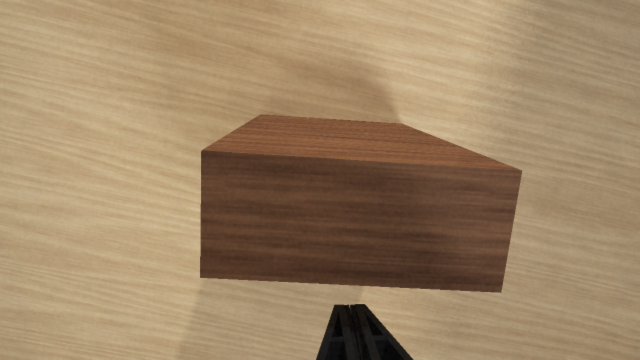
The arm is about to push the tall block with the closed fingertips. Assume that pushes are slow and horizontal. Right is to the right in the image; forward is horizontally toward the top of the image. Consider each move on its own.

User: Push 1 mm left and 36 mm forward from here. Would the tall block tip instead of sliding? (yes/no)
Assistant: yes

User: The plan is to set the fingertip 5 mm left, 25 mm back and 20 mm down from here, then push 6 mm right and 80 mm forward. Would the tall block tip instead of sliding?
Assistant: Yes.
